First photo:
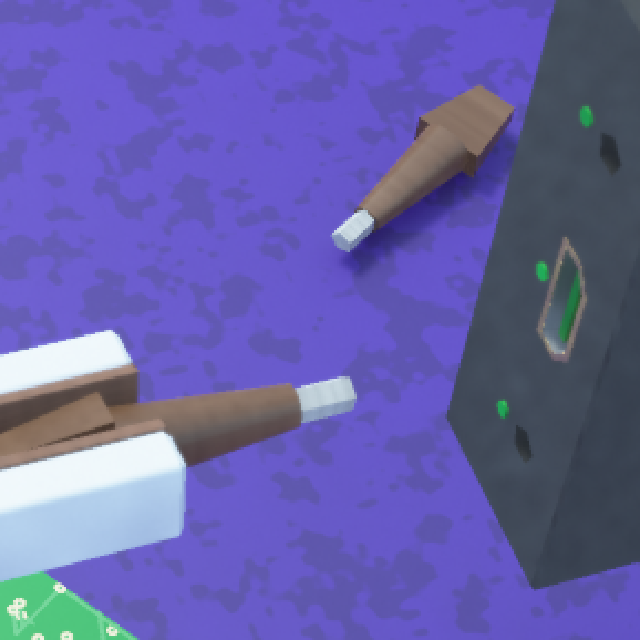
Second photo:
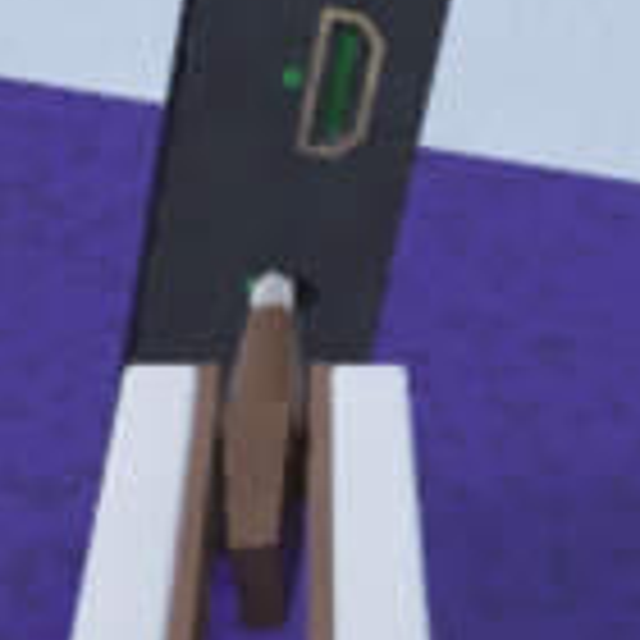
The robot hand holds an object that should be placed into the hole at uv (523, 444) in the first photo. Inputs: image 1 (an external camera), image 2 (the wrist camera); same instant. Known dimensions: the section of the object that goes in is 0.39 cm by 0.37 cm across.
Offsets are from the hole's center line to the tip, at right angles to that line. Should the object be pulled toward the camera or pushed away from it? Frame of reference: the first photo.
pushed
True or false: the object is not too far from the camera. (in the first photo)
True
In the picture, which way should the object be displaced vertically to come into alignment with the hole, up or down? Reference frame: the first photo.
Down
